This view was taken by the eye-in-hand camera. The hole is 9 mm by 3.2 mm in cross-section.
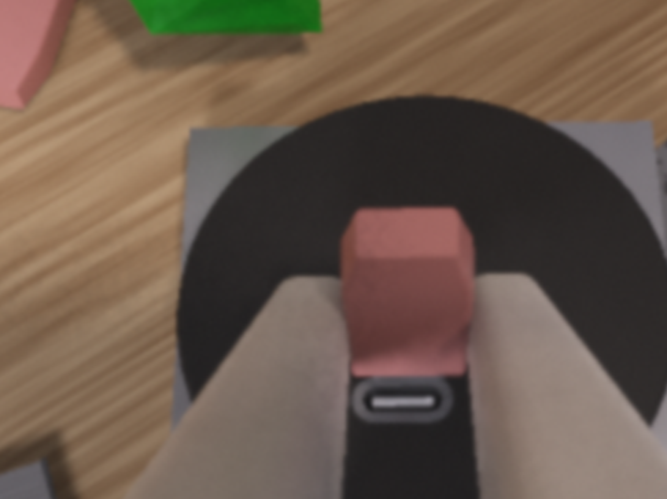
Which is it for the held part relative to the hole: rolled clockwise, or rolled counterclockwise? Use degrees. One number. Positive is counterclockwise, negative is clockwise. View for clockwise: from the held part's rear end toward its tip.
0
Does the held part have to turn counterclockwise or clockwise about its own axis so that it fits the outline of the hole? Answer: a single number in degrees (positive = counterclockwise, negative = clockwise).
0
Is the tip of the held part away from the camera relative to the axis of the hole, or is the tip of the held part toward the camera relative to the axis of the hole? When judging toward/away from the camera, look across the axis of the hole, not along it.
Away
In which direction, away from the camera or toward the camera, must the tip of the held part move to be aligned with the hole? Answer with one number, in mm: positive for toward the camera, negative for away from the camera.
1.2
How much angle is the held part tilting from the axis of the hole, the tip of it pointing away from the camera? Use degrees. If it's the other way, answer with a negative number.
0
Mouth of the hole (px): [402, 399]
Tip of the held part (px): [409, 373]
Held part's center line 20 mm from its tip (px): [407, 297]
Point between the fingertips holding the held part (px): [408, 310]
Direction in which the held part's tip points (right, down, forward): [-0.02, 0.41, 0.91]
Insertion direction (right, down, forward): [-0.02, 0.41, 0.91]
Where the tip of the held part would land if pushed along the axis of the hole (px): [409, 388]
